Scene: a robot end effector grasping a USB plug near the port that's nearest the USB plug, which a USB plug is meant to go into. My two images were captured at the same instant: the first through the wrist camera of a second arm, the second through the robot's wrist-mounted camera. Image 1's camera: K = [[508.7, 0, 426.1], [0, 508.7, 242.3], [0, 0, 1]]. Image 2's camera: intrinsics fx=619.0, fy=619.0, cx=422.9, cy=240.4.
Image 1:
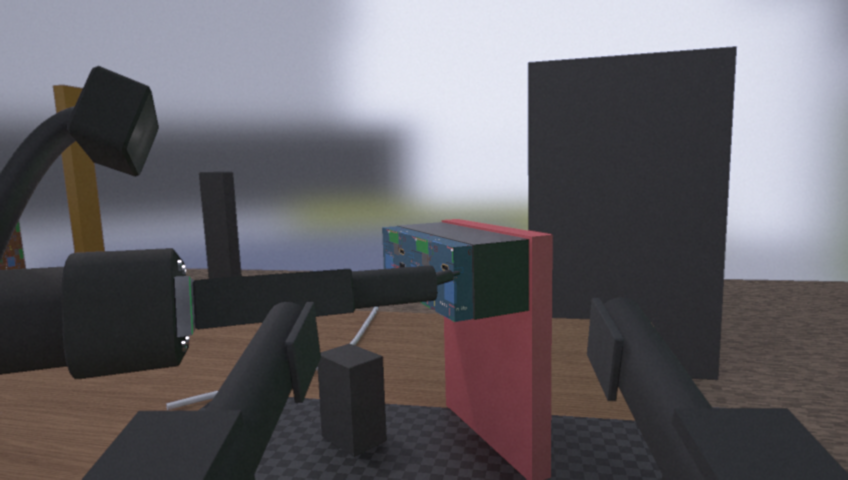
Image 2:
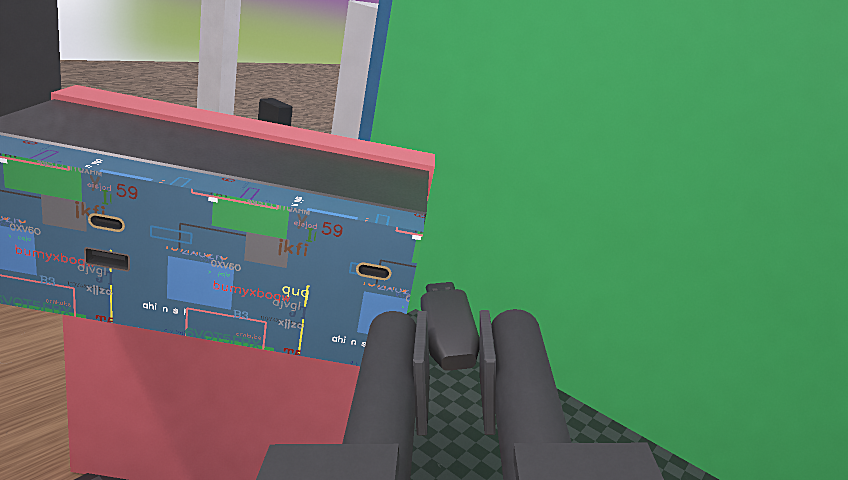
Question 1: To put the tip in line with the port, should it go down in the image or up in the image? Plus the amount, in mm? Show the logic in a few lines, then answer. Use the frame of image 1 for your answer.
Tip at (456, 273), port at (445, 267)
Gap along the axis ≈ 1.8 mm
Pushed straight in, it lands at (459, 272)
Its miss has a component of 6.7 px down in the image
Scale that way ≈ 1.58 px/mm
Offset = 6.7 / 1.58 = 4.2 mm
Answer: up, 4.2 mm

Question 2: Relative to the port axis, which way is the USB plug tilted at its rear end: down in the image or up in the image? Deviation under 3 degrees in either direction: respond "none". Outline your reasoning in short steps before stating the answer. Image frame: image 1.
Tip at (456, 273)
10 mm back along its center line: (443, 276)
If it were straight, that would be at (441, 274)
The difference has a component of 2.2 px down in the image
At about 1.66 px/mm, that's 2.2 / 1.66 = 1.3 mm
Its rear end leans asin(1.3 / 10) = 7° that way, so its tip points up in the image
Answer: down

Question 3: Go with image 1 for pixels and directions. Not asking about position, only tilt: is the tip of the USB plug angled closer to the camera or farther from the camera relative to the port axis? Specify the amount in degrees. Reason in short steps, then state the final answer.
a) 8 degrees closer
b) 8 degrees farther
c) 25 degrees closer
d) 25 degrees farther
Tip at (456, 273)
10 mm back along its center line: (443, 276)
If it were straight, that would be at (441, 274)
The difference has a component of 1.0 px closer to the camera
At about 0.7 px/mm, that's 1.0 / 0.7 = 1.4 mm
Its rear end leans asin(1.4 / 10) = 8° that way, so its tip points farther from the camera
Answer: b

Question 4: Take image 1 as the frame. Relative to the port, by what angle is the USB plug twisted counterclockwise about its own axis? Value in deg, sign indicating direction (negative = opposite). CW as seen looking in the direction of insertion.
+13

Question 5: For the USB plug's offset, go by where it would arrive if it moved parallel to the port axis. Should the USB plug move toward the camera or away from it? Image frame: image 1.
away

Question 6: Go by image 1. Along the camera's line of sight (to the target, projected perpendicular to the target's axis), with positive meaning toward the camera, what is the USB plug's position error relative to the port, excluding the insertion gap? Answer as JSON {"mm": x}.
{"mm": 19.1}
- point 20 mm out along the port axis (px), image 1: (416, 270)
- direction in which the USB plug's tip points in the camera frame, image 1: [0.82, -0.20, 0.53]
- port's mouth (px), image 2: (373, 271)
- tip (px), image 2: (439, 285)
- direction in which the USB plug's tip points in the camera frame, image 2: [-0.12, -0.51, 0.85]
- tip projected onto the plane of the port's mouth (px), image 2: (439, 283)

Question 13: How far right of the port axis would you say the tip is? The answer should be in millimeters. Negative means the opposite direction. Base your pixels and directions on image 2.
+19.5

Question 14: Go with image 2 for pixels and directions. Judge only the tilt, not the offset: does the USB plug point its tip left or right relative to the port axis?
left

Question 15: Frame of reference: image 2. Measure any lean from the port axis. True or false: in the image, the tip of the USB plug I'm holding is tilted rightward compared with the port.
False
